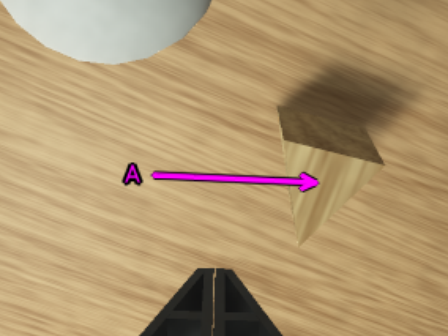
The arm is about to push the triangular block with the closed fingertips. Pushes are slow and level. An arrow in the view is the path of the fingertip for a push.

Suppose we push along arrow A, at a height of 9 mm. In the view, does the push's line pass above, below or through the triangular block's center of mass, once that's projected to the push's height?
Below it

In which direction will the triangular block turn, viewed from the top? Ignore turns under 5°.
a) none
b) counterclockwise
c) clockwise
b
